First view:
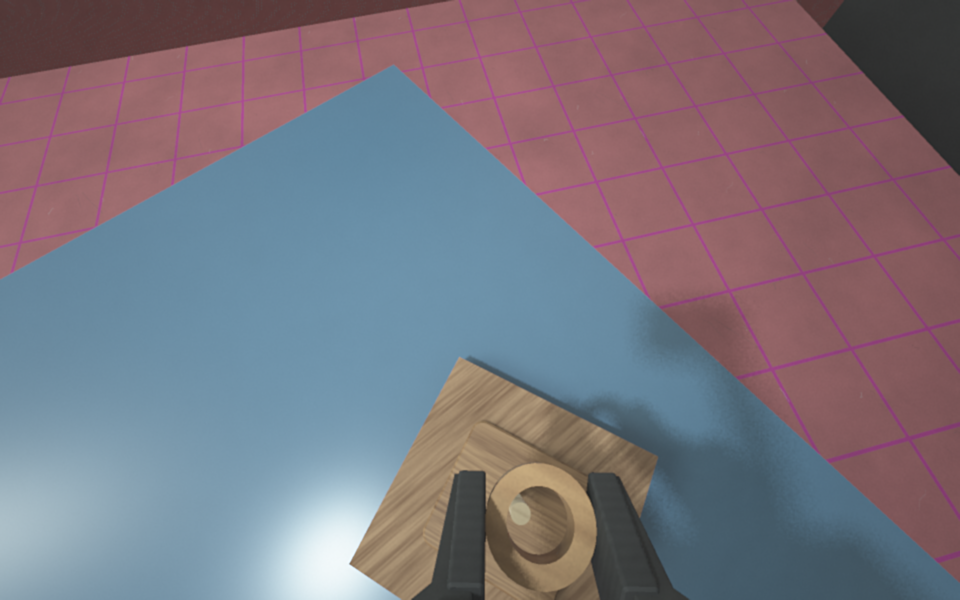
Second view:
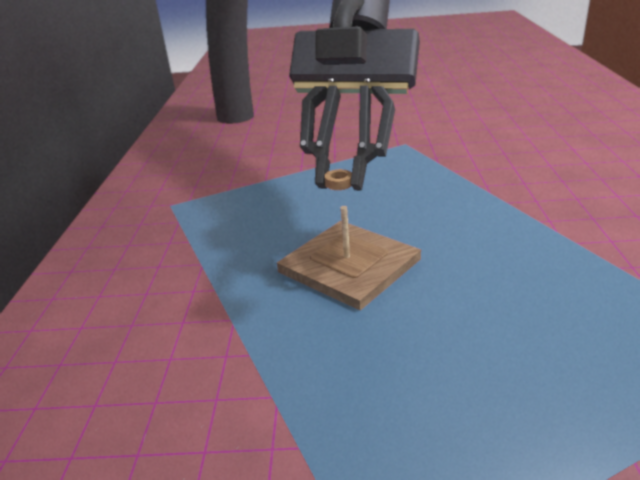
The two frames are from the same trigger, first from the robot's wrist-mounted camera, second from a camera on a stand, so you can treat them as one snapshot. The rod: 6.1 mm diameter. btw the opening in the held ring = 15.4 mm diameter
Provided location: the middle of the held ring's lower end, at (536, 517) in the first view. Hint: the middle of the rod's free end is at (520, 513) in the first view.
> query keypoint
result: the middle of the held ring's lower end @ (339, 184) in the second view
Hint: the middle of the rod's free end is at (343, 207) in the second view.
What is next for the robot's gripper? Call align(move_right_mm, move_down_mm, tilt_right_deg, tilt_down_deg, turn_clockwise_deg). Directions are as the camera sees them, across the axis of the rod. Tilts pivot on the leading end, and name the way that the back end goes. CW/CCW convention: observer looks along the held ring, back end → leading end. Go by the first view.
align(-2.2, 2.3, 0, 0, 0)
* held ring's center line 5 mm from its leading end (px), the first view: (538, 520)
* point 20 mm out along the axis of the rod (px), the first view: (526, 525)
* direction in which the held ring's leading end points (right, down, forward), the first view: [0.03, 0.39, 0.92]
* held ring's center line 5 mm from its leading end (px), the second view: (339, 179)
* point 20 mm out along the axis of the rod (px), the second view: (342, 188)
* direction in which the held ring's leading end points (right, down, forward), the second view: [0.06, 0.84, 0.54]
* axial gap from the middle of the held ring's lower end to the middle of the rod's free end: 24.8 mm
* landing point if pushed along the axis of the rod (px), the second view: (340, 208)
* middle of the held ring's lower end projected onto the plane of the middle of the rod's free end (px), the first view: (527, 504)
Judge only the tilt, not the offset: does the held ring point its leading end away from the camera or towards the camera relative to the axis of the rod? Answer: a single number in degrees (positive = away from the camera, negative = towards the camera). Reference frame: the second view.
0
